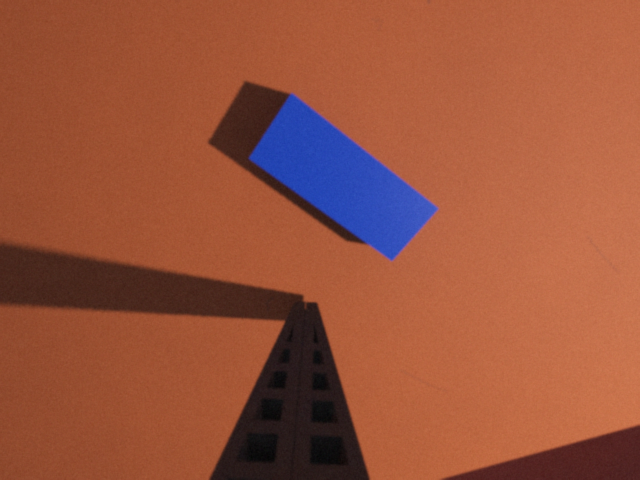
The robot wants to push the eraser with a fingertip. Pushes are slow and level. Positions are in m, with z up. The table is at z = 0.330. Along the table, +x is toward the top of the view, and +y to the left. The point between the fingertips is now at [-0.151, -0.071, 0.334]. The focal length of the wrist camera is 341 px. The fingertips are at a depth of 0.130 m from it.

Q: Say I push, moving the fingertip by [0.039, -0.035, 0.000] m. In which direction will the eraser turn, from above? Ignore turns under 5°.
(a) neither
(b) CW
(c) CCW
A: c

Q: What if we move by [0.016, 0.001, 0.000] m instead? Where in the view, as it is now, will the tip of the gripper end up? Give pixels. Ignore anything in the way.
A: [301, 276]

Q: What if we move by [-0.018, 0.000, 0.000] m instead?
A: [306, 355]

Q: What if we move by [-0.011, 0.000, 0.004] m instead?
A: [305, 344]
